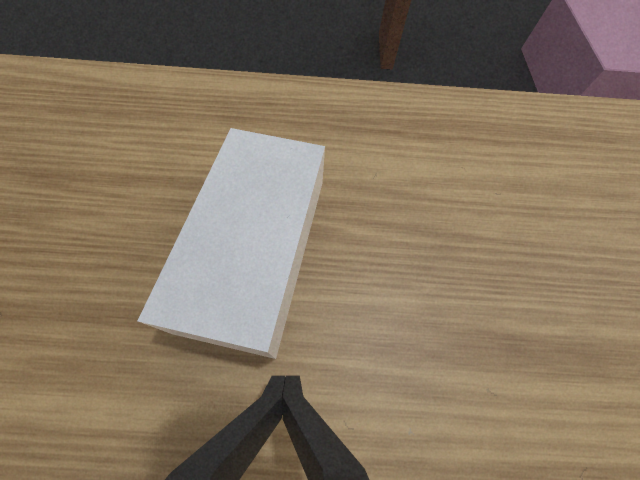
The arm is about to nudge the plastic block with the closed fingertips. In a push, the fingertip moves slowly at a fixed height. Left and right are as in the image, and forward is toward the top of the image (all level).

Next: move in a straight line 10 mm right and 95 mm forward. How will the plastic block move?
It slides along with almost no turn.

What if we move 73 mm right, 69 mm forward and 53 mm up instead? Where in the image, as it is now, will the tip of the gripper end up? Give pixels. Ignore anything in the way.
[466, 196]

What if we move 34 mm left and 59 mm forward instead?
[227, 264]

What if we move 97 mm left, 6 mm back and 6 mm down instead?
[71, 400]

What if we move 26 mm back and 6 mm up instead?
[281, 457]

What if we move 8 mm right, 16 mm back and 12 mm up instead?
[302, 430]

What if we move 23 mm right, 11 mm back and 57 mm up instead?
[354, 429]
